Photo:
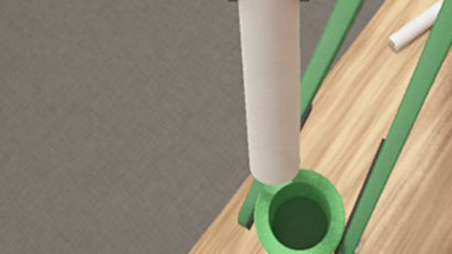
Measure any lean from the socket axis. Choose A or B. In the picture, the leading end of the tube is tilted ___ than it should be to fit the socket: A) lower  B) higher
A

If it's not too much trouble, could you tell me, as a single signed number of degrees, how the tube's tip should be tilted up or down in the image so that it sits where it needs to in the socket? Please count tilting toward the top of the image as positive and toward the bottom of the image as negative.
+29°

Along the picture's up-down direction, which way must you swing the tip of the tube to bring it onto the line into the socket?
Upward

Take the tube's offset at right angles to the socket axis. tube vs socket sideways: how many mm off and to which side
6 mm, left

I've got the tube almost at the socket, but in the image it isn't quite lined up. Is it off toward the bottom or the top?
top

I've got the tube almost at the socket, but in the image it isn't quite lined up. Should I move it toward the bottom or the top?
bottom
